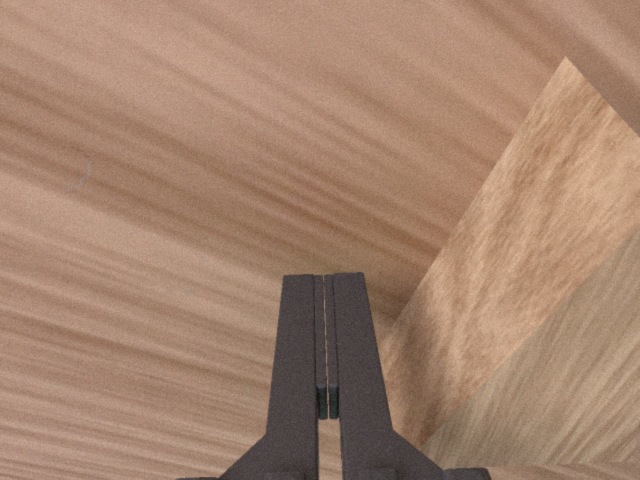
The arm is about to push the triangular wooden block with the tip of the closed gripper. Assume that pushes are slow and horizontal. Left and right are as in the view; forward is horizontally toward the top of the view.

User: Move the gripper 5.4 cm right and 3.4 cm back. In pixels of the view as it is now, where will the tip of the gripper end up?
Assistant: [507, 364]

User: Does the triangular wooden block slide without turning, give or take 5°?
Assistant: No

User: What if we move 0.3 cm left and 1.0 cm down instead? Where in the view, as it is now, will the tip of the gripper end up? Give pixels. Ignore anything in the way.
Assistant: [311, 262]

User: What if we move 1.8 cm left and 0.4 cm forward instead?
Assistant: [248, 282]

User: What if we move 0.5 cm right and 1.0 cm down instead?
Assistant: [341, 263]
